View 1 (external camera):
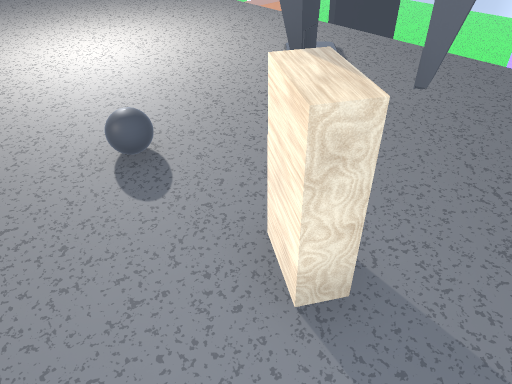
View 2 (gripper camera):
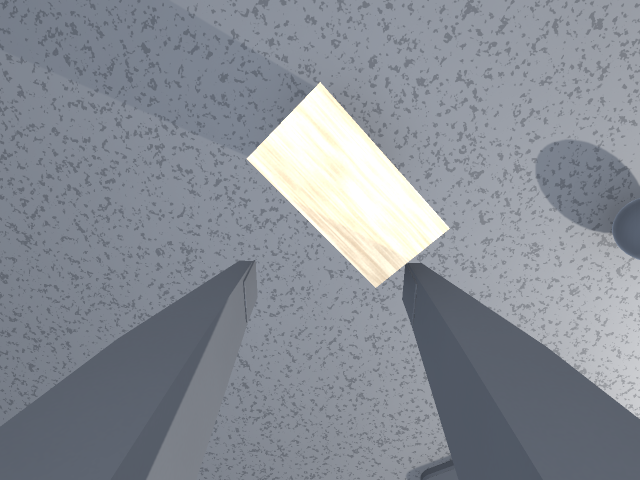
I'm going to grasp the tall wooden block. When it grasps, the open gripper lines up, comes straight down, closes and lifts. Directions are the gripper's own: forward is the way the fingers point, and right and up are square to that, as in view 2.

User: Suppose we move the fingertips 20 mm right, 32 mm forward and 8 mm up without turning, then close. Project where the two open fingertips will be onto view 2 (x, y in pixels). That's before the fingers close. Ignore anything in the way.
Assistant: (309, 235) and (434, 236)

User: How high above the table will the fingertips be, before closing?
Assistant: 84 mm

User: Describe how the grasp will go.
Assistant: It slips out as the fingers close.

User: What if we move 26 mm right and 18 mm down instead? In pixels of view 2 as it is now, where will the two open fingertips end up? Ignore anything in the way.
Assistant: (321, 316) and (463, 319)

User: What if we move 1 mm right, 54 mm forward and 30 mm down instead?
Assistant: (279, 284) and (384, 286)

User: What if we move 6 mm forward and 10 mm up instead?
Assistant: (259, 250) and (403, 252)

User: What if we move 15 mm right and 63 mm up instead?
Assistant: (288, 116) and (460, 116)
